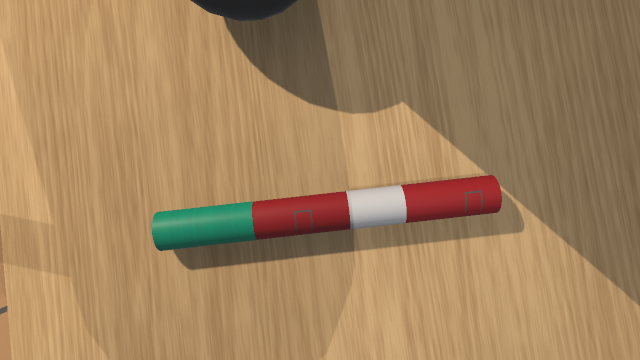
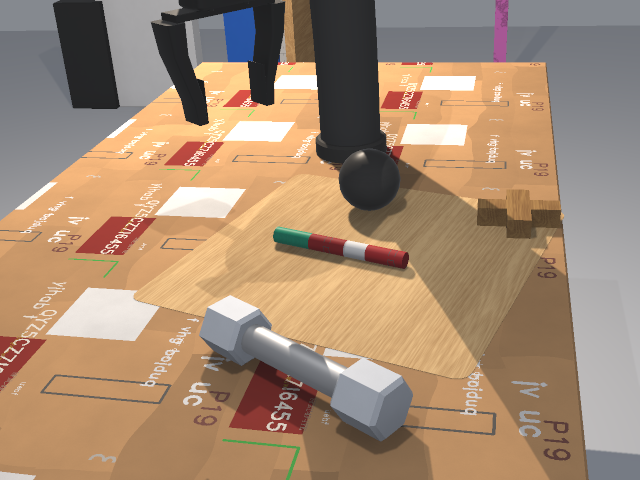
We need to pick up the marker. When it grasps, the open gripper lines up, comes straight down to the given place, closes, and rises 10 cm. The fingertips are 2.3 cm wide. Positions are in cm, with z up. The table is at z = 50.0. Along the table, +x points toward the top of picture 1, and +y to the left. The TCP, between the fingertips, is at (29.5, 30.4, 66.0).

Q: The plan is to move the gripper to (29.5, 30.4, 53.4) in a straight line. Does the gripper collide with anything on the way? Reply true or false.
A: false
